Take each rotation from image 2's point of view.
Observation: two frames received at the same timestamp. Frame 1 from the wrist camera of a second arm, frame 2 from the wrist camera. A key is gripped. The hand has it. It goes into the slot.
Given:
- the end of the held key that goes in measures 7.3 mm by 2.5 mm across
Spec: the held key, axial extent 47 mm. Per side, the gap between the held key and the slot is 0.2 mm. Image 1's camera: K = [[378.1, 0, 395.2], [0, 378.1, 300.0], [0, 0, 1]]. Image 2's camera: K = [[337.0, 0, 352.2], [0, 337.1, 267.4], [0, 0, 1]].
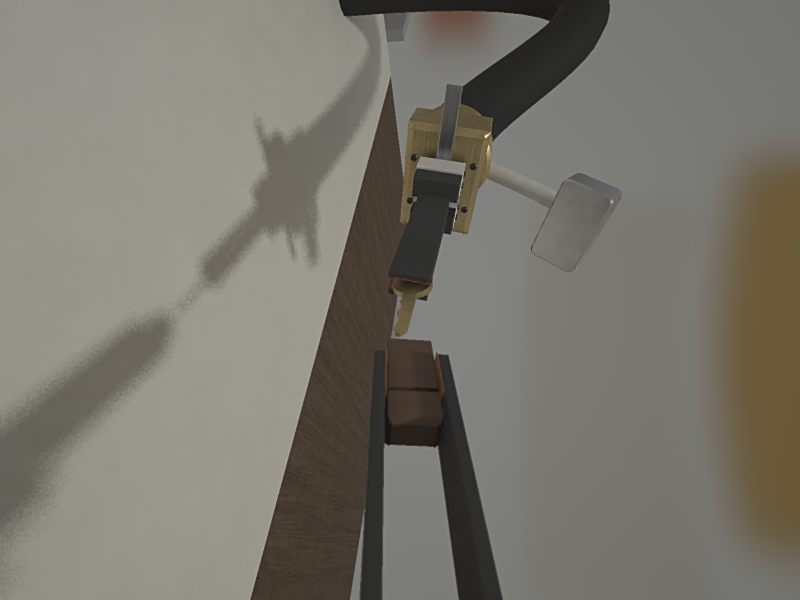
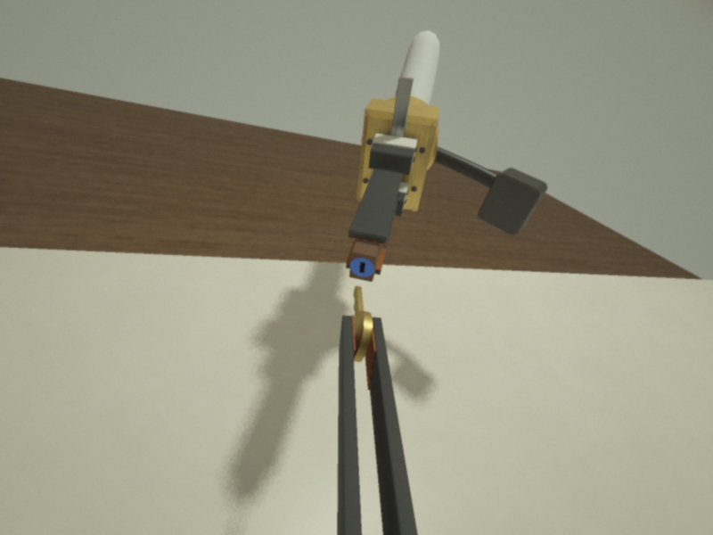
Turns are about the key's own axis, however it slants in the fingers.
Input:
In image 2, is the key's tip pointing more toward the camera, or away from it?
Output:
away
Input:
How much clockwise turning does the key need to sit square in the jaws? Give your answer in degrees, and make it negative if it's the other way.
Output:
-12
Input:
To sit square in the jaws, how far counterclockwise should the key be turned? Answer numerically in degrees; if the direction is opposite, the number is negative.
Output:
12
